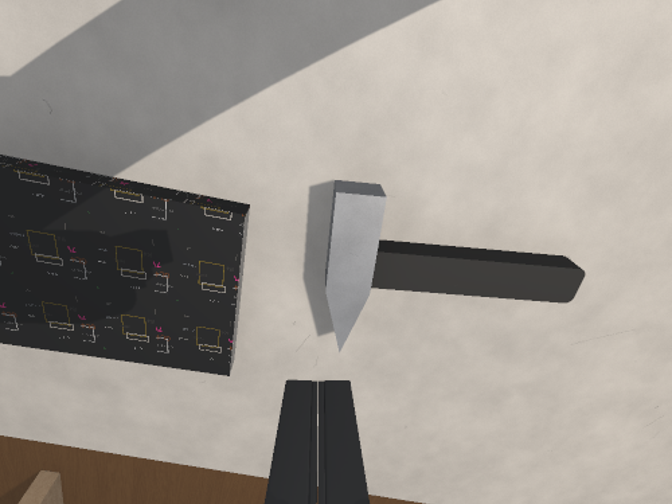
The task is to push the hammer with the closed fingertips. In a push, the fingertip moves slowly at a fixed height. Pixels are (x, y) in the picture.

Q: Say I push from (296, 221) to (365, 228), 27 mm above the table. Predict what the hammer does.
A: It slides, and turns clockwise by about 25° (seen from above).
